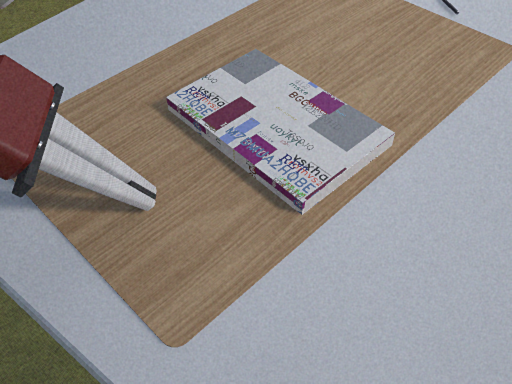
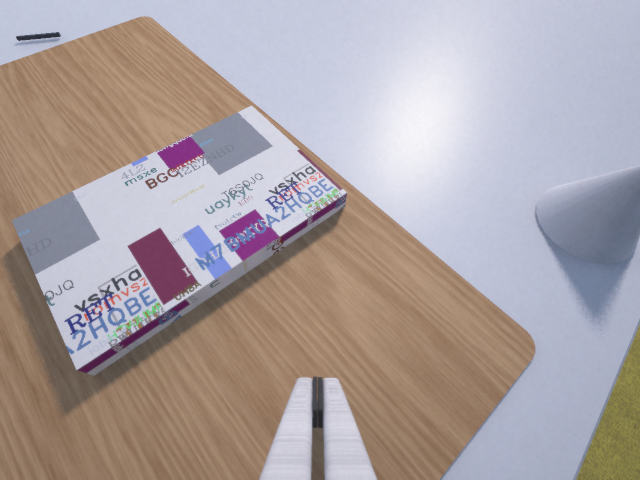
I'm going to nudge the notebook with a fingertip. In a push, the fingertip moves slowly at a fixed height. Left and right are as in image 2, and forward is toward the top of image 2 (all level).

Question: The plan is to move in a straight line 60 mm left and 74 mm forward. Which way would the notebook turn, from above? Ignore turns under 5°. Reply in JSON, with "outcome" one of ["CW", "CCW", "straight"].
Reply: {"outcome": "straight"}

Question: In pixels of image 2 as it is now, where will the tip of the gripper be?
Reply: [209, 239]

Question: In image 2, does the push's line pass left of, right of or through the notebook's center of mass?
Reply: Through it
